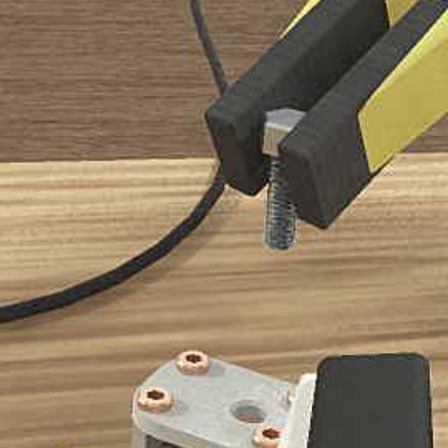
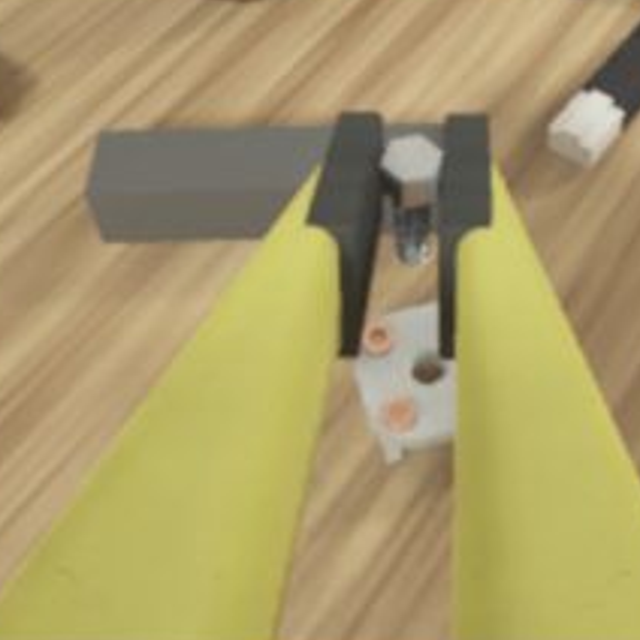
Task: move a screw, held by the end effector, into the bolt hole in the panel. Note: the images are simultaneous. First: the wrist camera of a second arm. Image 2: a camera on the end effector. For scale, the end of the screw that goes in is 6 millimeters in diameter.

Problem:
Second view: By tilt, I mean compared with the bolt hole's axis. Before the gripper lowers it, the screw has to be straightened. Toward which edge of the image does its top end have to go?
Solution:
Left
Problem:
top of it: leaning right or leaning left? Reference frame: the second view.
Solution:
right
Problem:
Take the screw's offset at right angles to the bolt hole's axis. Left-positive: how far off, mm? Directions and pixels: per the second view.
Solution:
2.0 mm
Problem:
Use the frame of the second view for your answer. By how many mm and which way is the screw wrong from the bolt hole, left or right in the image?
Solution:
2.0 mm left
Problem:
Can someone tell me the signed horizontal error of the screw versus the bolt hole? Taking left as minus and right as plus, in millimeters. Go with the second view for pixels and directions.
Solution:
-2.0 mm
